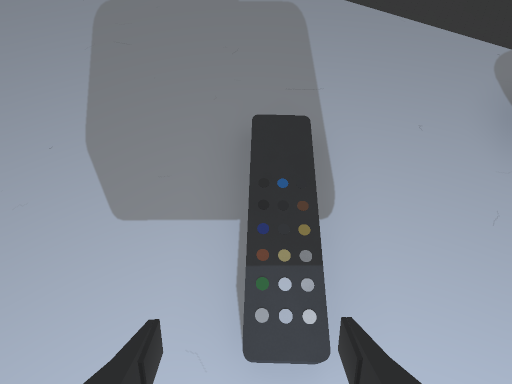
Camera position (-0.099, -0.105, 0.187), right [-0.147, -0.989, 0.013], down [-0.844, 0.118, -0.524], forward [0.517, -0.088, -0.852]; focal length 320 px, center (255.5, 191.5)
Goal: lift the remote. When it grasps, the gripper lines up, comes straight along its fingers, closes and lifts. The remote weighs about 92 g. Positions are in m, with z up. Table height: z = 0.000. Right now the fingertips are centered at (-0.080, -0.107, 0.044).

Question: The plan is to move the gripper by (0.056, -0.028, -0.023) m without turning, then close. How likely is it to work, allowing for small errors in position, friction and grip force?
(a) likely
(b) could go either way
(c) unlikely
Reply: a

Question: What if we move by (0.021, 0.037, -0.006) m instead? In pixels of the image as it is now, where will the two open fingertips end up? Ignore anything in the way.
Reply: (82, 298) and (244, 297)
